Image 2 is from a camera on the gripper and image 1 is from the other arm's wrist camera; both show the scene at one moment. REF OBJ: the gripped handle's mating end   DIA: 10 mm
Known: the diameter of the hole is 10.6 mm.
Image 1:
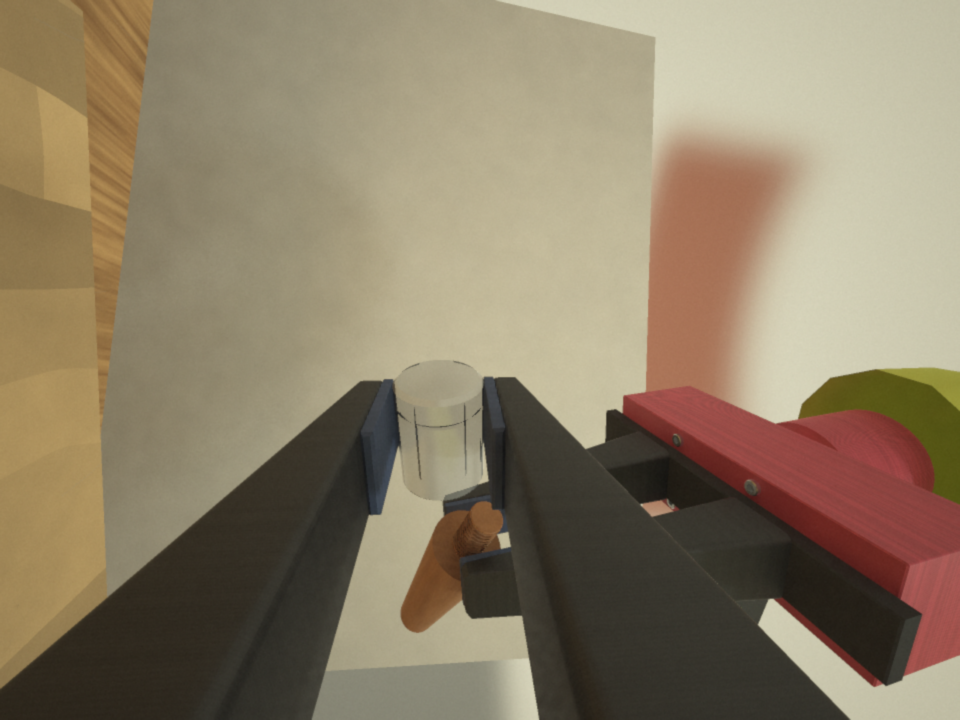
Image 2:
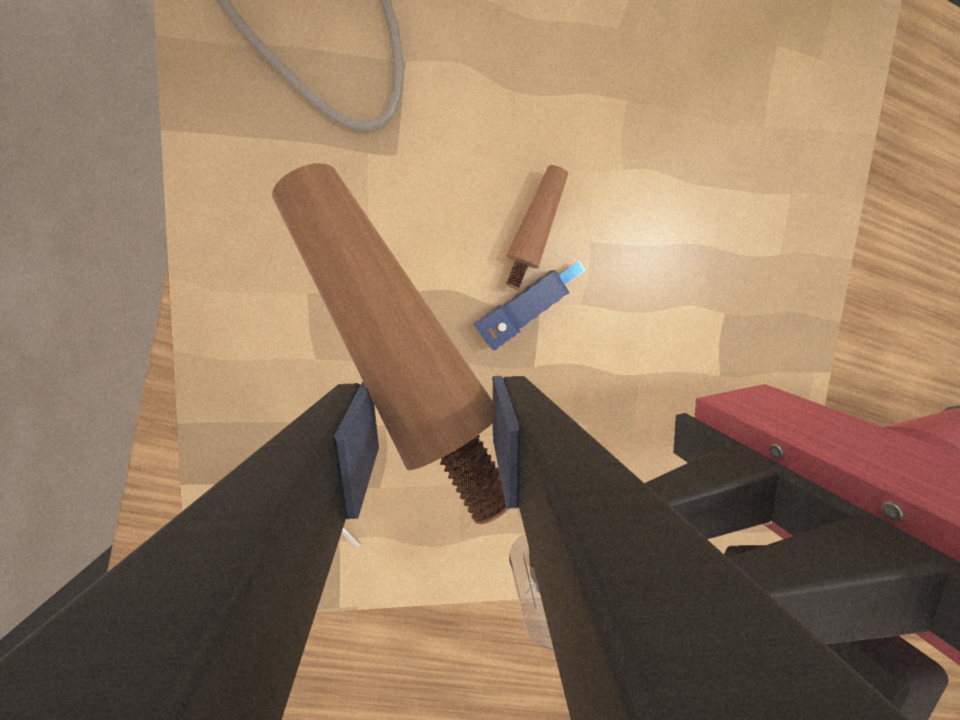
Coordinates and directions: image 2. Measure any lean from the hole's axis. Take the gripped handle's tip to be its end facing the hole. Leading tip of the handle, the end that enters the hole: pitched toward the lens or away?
Toward the lens
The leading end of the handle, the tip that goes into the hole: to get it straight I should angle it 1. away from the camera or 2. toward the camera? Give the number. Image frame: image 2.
1
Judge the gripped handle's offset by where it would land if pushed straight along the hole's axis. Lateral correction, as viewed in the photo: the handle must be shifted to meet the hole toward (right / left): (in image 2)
Right
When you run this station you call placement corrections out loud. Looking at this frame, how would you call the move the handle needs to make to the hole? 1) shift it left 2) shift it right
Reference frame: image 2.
2
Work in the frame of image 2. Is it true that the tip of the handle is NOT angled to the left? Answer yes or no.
yes
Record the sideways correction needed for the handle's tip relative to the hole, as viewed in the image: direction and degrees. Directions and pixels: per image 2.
Left, 17°
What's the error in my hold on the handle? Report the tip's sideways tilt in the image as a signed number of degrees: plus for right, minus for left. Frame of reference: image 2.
17°
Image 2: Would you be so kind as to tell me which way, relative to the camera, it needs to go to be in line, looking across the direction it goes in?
Away from the camera
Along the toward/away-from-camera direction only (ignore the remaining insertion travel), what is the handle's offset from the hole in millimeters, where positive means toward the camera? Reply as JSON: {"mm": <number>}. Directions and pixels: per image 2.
{"mm": 13.0}
